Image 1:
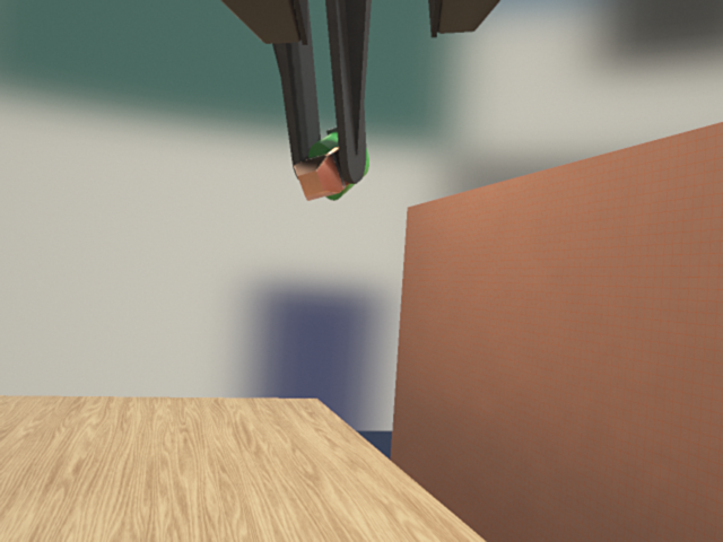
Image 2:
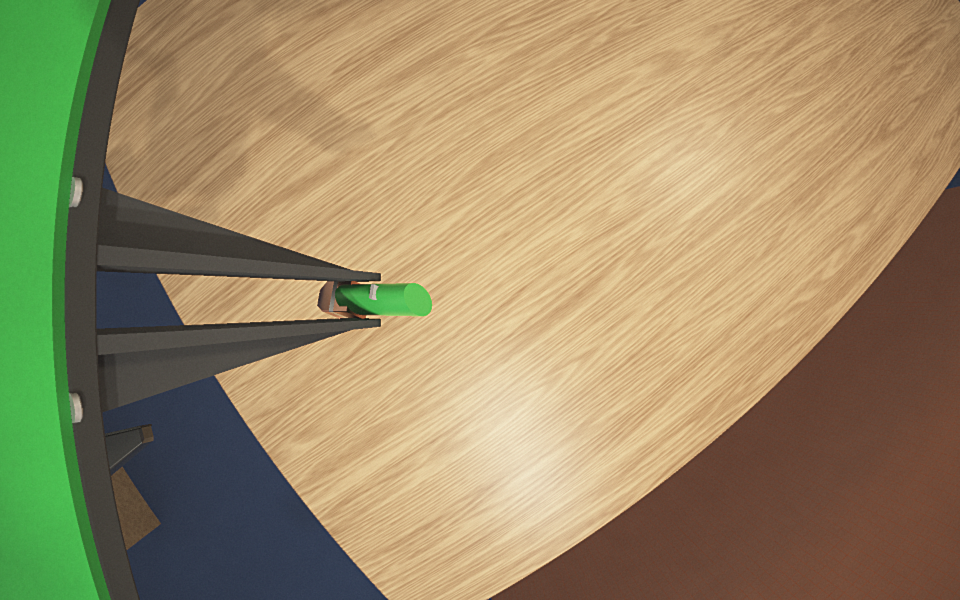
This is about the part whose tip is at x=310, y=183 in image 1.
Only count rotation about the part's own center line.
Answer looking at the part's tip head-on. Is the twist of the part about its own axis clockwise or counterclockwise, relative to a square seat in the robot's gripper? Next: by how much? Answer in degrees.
15° counterclockwise
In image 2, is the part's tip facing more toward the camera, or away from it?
Away
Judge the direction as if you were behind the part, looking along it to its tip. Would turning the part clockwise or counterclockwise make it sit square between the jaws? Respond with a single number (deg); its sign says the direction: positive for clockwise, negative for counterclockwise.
-15
